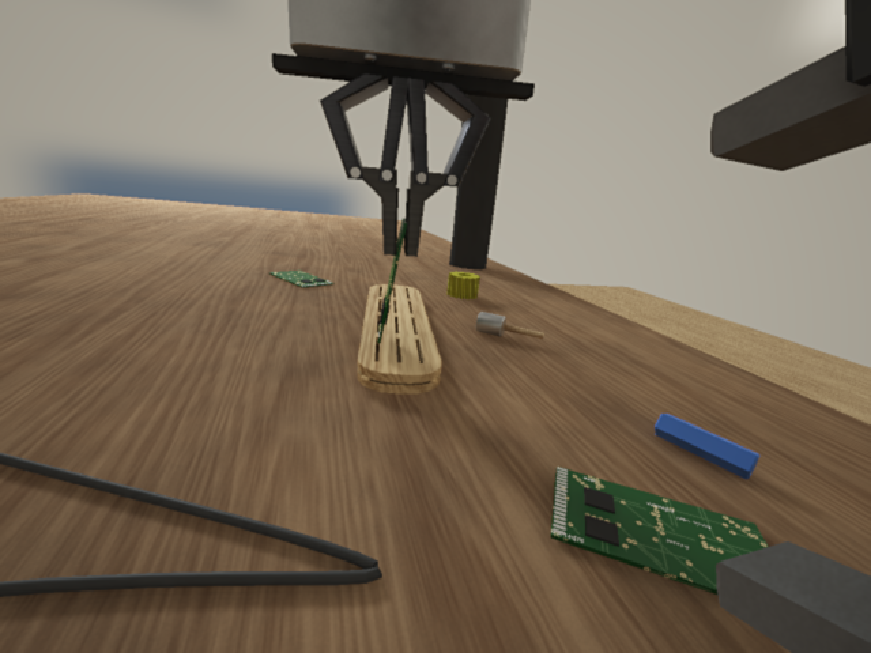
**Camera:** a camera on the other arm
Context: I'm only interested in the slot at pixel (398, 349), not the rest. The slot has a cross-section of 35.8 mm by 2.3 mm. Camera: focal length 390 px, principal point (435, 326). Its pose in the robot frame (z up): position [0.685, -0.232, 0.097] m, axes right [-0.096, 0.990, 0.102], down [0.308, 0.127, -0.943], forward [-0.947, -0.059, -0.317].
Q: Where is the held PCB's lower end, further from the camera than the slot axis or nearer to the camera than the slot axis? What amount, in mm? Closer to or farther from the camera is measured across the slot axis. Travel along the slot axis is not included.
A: 10 mm further

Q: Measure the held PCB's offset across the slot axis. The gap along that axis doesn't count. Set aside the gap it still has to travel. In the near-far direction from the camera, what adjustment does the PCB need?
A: Move it nearer the camera.

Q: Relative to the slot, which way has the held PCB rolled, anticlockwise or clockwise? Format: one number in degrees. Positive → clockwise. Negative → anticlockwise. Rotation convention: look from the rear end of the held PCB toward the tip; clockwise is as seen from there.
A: 1

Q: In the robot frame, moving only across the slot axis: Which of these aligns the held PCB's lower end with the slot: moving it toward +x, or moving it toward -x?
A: +x

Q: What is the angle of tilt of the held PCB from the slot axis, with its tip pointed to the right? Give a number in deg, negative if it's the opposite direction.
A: -8

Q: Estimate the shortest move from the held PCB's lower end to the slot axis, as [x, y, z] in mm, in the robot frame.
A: [7.4, 13.1, 0.0]

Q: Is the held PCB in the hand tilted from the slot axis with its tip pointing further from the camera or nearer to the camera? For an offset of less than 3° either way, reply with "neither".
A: neither

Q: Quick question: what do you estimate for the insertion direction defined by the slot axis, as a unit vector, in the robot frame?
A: [0.00, 0.00, -1.00]

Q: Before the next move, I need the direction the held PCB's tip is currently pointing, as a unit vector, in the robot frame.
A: [0.03, -0.14, -0.99]

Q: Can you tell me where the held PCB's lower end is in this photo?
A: (379, 332)

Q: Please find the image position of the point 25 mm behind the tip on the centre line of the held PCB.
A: (388, 292)

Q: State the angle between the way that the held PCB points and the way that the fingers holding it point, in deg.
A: 10

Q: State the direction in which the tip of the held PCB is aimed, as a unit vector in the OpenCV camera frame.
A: [-0.24, 0.92, 0.29]

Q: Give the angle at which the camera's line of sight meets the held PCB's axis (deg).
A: 70

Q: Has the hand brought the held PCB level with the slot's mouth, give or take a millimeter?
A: no

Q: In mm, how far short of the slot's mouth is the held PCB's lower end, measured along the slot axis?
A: 6 mm

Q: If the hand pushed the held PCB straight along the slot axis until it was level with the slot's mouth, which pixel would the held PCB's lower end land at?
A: (379, 342)
